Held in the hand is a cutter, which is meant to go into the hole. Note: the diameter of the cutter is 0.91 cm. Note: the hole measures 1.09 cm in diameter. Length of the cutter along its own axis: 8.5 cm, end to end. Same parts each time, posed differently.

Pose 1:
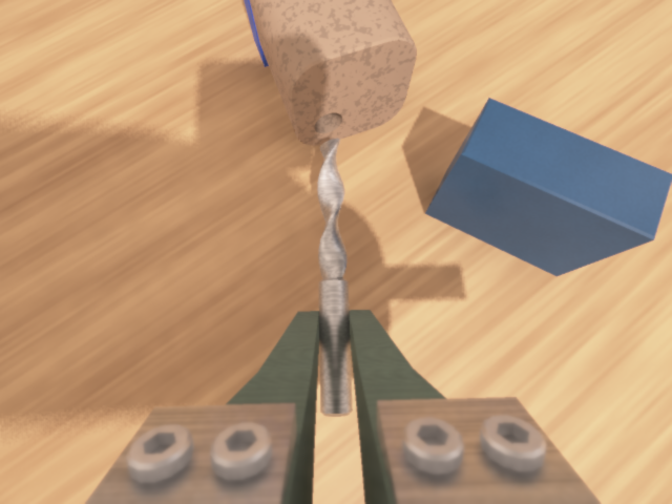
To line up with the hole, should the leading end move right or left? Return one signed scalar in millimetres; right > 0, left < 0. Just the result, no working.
2.3

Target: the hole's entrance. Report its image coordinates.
[328, 123]

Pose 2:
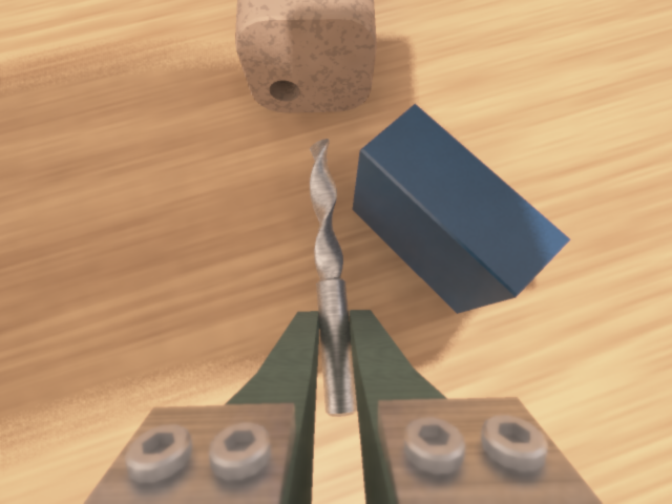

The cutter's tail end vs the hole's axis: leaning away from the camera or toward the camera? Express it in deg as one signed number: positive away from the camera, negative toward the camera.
-0.5

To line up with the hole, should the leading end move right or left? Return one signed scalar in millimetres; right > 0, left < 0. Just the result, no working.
-12.1

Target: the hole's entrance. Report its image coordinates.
[284, 91]

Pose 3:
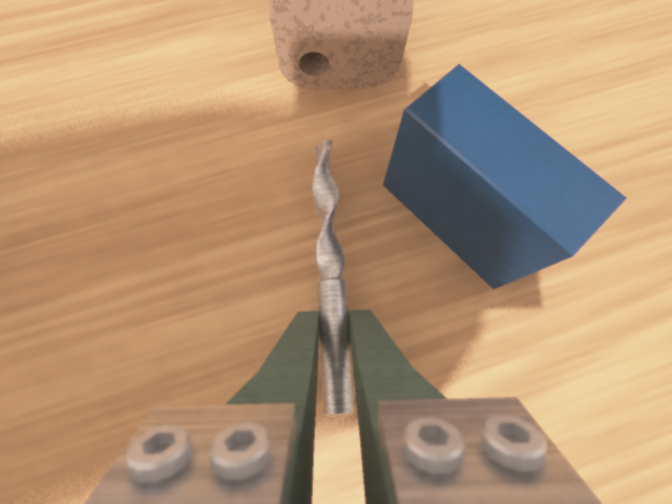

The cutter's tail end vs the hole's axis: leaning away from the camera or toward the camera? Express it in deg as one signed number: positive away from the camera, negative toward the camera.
0.0

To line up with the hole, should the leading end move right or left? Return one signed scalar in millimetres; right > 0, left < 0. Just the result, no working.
-2.6

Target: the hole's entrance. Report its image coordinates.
[314, 64]

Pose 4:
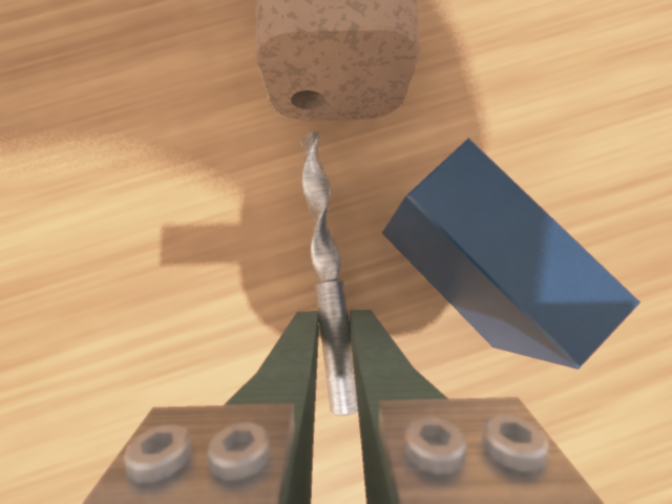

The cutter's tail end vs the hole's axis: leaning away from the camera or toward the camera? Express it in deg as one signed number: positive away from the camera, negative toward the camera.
-0.8

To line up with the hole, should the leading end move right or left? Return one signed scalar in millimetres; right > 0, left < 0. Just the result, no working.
-0.5

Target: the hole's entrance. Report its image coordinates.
[307, 100]

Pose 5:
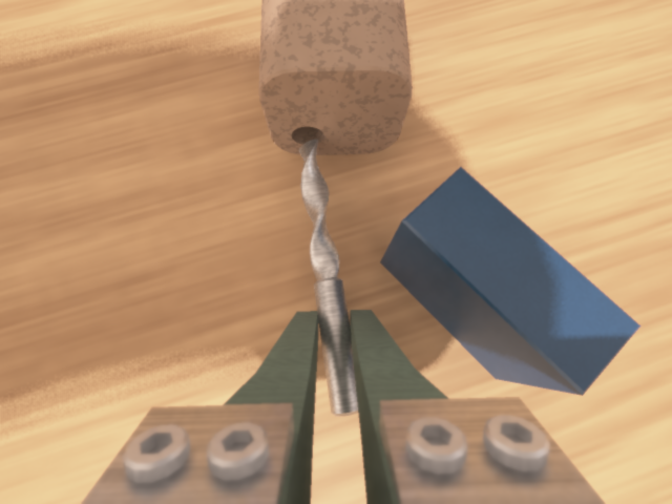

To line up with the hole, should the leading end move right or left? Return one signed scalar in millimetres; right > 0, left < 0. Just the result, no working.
-0.2

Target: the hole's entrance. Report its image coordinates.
[307, 136]

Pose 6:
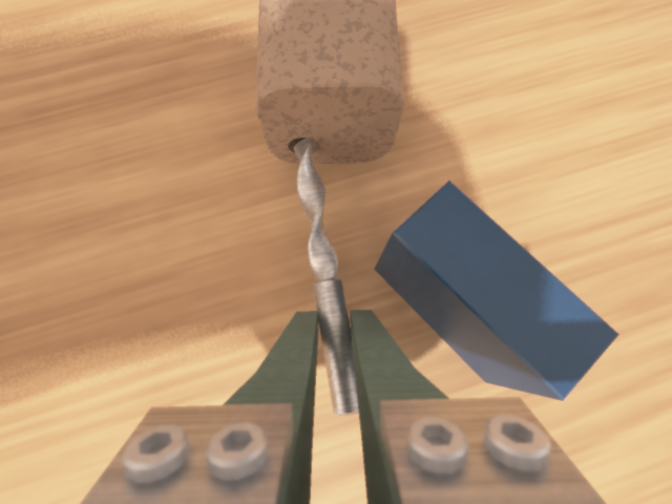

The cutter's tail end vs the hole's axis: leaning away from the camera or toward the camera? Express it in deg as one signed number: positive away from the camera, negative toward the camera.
1.1

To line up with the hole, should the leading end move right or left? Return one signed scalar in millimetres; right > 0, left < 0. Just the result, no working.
0.1

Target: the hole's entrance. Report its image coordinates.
[303, 146]

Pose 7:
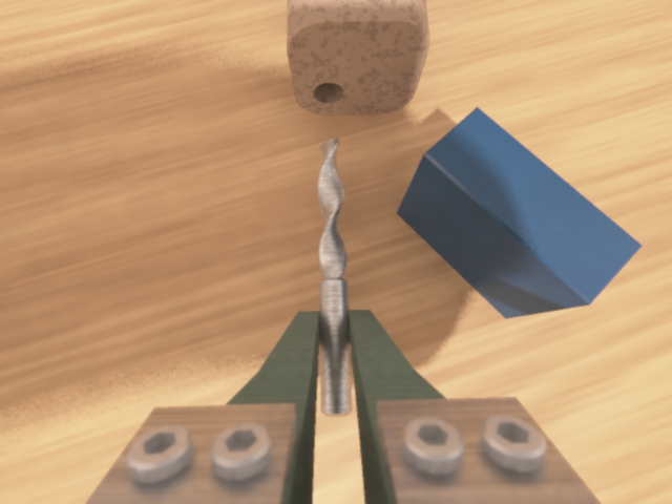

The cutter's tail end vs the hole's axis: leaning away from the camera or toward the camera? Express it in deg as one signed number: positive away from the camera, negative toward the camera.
0.0

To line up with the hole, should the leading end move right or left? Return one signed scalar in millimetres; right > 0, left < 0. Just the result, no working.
0.0

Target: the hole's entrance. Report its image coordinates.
[328, 93]

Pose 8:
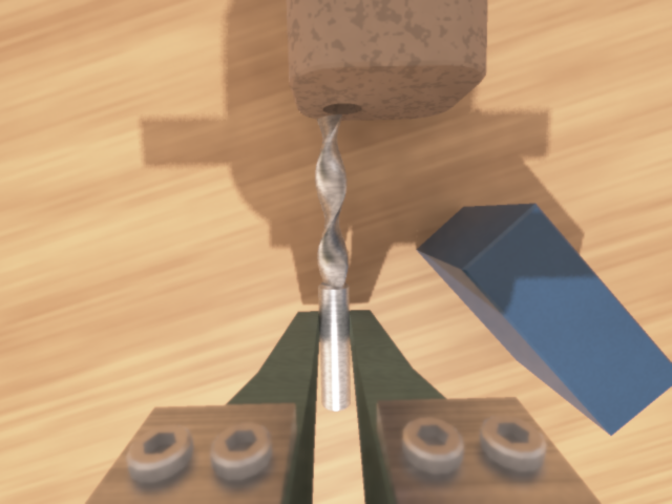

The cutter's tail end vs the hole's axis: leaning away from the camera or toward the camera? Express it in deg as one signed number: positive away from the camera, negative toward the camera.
1.5

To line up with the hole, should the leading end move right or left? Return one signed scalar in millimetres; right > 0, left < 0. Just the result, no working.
3.6

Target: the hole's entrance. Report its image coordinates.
[342, 109]
